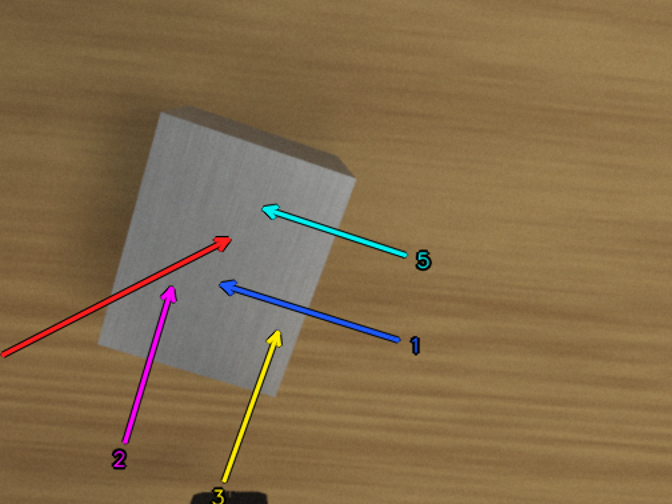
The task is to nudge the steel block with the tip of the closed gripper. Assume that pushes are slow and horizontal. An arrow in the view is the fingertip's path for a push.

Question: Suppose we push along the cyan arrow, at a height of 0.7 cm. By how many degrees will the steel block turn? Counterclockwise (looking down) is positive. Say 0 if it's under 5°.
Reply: 24
